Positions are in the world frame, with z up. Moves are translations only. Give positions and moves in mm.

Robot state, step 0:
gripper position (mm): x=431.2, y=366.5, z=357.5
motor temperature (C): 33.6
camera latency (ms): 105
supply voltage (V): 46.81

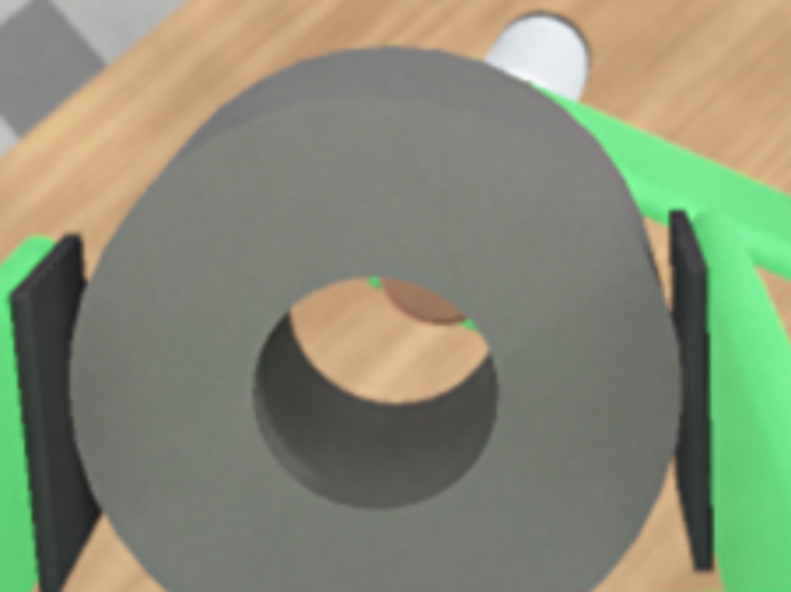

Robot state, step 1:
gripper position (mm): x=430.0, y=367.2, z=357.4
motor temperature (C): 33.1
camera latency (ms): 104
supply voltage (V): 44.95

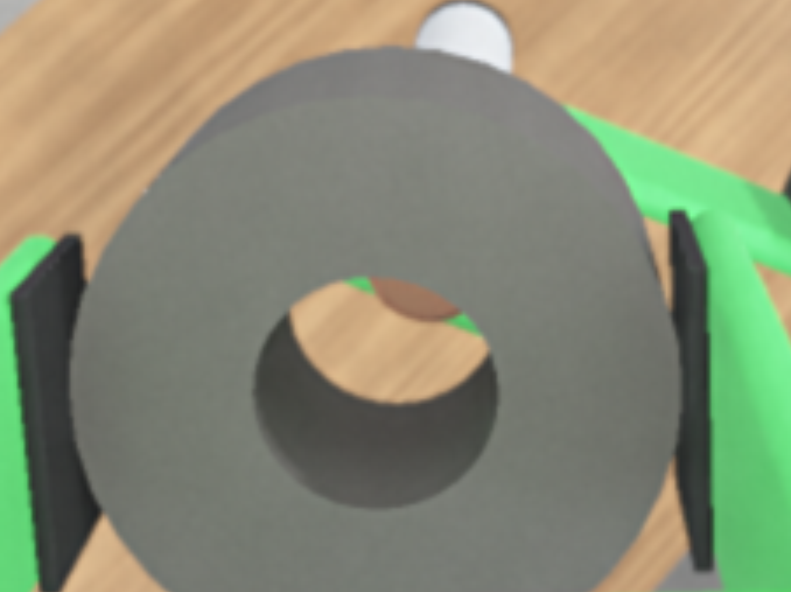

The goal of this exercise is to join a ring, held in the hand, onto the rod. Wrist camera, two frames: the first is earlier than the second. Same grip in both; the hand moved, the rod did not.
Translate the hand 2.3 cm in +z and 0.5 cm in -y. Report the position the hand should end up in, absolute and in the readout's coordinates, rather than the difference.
x=430.0, y=362.2, z=380.4
